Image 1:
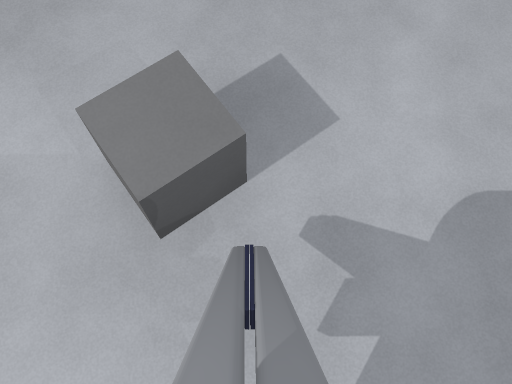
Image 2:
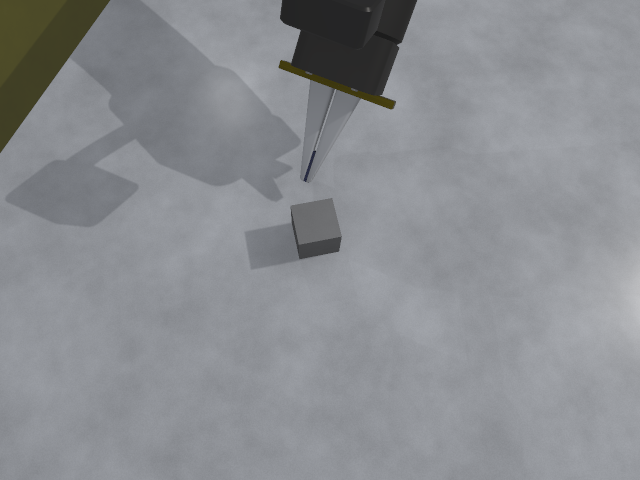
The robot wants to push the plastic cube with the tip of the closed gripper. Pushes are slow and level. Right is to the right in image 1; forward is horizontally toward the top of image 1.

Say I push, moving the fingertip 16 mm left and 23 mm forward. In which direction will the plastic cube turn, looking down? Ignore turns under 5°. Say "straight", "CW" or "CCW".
straight

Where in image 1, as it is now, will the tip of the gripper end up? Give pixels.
(190, 172)

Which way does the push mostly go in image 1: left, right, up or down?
up

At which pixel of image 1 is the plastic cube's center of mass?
(169, 148)

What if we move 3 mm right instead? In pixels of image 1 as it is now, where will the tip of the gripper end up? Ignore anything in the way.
(262, 253)

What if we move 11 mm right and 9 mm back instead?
(293, 288)

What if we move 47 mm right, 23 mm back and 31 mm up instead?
(505, 330)
